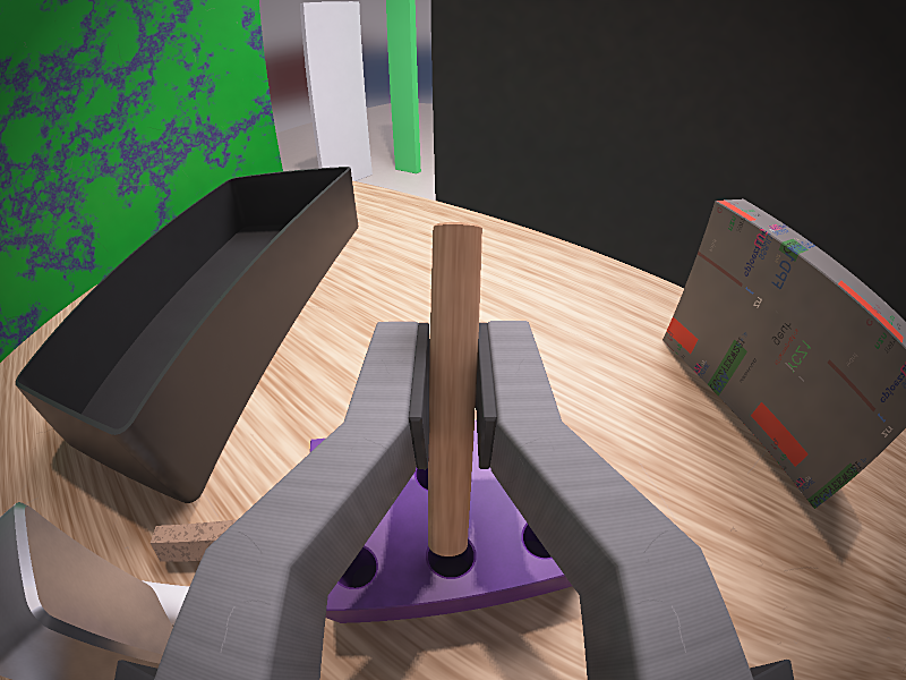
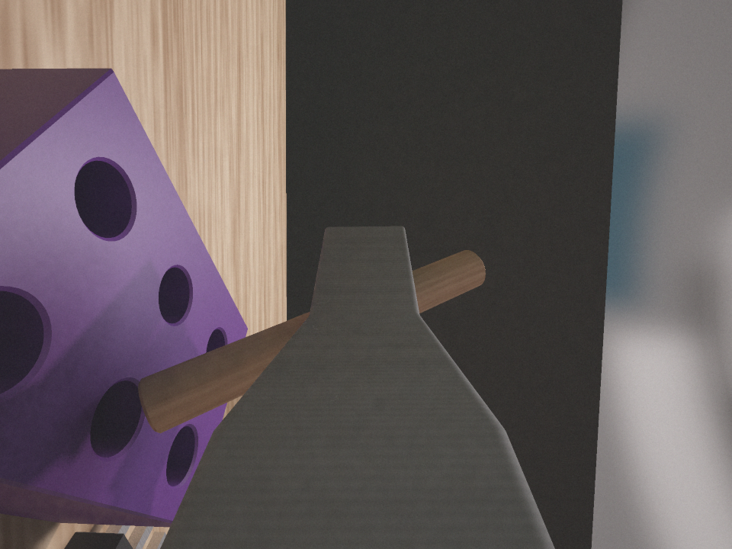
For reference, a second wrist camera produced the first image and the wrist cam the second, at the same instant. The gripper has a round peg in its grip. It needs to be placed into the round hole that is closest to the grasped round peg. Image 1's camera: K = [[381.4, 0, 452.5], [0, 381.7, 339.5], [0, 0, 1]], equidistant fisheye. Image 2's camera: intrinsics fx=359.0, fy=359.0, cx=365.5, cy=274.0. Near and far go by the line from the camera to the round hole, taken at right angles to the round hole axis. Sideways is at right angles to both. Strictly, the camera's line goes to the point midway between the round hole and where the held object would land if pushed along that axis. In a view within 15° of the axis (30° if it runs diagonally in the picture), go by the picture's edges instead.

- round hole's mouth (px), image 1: [450, 555]
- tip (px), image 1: [447, 545]
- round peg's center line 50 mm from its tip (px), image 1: [453, 359]
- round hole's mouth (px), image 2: [121, 417]
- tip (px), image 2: [148, 406]
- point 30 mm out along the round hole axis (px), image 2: [291, 422]
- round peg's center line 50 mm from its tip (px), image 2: [383, 305]
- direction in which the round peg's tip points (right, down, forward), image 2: [-0.85, 0.32, -0.41]
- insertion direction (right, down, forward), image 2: [-1.00, -0.01, 0.04]
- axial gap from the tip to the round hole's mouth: 4.3 mm
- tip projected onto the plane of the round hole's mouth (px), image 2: [124, 406]
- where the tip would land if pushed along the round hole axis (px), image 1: [448, 549]
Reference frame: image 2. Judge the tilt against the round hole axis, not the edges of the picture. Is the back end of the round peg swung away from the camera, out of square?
Yes
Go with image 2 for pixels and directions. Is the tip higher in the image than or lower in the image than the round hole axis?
higher
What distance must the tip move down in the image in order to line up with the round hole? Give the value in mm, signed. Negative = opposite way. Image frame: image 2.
+1.9
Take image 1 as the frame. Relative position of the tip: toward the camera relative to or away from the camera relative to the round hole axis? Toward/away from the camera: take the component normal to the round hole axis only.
away
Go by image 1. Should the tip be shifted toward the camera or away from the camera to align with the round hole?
toward
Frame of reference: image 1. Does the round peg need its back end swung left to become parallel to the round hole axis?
yes
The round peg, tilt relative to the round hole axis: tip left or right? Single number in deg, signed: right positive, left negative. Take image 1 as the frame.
-4
